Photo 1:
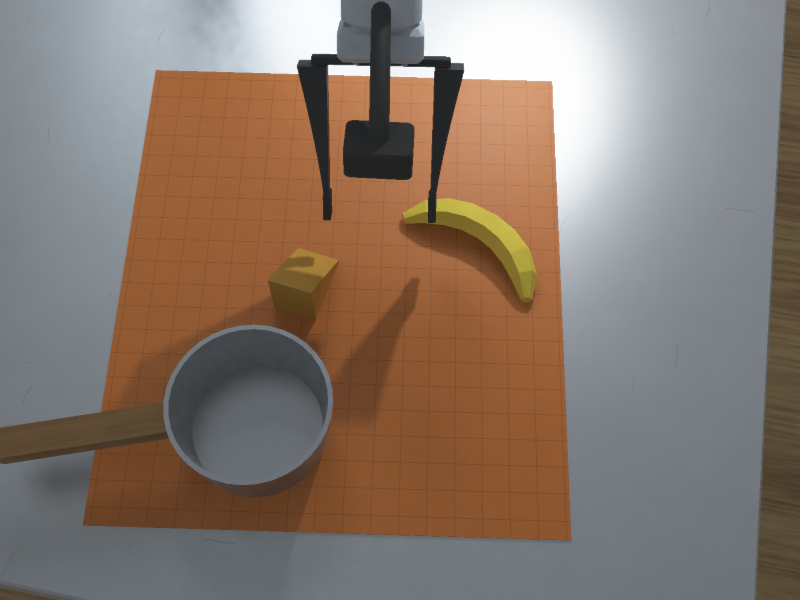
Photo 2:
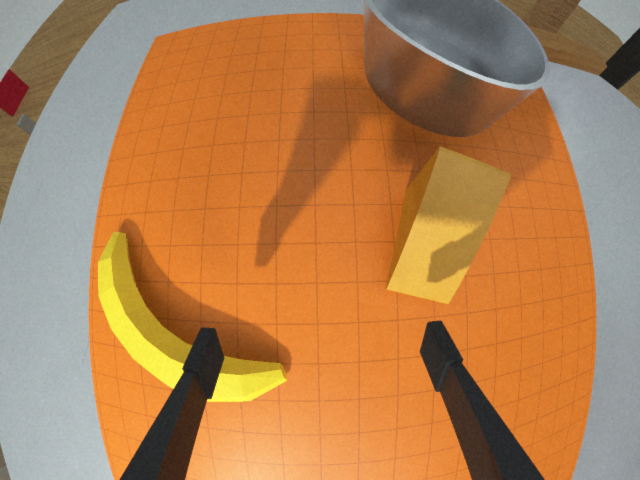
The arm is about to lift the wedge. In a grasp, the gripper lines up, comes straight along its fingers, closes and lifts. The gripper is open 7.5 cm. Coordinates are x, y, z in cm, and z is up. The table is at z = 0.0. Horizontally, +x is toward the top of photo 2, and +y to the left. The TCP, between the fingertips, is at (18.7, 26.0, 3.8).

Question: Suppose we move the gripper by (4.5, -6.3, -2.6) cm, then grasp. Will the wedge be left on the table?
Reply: No.

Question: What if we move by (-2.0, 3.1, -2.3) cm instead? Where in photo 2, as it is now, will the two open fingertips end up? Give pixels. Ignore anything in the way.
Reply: (177, 370) and (335, 377)

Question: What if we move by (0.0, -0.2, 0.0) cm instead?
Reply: (226, 344) and (428, 336)
